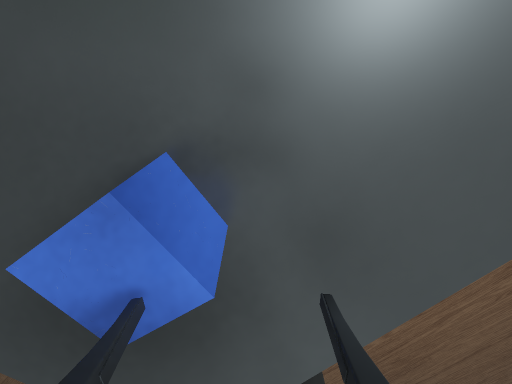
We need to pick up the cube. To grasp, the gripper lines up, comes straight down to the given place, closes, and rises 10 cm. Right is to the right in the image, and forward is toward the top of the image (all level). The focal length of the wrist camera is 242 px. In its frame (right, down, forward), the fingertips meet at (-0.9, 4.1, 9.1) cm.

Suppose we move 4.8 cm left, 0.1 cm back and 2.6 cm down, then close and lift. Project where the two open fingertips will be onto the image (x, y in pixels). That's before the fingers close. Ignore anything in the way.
(66, 259) and (205, 256)

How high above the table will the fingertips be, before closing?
4.1 cm

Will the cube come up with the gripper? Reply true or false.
false

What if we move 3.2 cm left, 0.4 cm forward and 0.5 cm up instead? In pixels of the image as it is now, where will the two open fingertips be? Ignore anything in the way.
(44, 305) and (233, 300)

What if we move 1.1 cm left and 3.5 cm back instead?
(133, 363) and (286, 360)

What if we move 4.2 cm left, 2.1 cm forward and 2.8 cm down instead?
(68, 217) and (215, 213)
